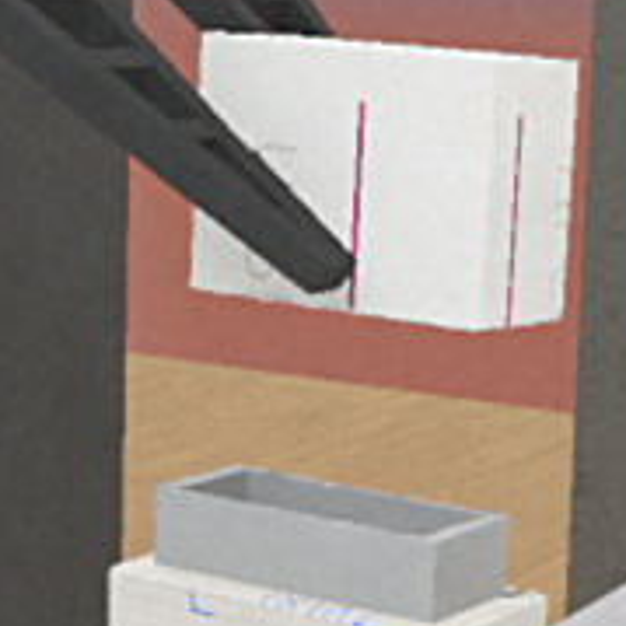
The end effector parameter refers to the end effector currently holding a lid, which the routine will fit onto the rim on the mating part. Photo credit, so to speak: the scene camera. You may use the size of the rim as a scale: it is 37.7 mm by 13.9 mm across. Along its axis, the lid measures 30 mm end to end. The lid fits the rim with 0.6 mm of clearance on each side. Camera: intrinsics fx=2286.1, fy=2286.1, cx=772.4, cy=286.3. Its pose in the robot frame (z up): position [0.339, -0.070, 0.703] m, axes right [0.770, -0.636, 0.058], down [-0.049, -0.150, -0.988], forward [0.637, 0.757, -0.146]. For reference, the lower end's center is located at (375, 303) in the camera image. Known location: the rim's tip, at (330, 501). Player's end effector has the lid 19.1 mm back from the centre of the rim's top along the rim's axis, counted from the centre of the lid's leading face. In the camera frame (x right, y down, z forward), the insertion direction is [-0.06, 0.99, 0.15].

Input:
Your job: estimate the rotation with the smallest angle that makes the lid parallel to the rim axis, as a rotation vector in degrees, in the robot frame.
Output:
[1, -2, 0]
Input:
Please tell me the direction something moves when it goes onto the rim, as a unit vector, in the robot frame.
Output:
[0.00, 0.00, -1.00]
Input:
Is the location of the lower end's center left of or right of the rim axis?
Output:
right
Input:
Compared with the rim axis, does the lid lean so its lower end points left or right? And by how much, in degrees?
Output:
1 deg left
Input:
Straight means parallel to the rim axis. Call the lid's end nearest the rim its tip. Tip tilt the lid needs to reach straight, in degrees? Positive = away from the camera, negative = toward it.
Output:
+2°
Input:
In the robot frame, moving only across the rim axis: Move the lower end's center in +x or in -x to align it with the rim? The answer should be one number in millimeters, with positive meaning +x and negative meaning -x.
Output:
-13.5
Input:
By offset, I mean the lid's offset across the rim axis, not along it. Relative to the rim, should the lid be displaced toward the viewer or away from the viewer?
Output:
Toward the viewer
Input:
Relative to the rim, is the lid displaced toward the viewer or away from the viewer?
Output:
Away from the viewer
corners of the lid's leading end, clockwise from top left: (190, 288), (283, 278), (561, 319), (479, 331)
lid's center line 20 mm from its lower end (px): (384, 134)
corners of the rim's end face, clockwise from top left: (155, 486), (237, 464), (508, 516), (435, 542)
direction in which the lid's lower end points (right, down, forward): [-0.07, 0.99, 0.11]
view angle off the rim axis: 76 deg
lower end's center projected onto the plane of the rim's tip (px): (370, 461)
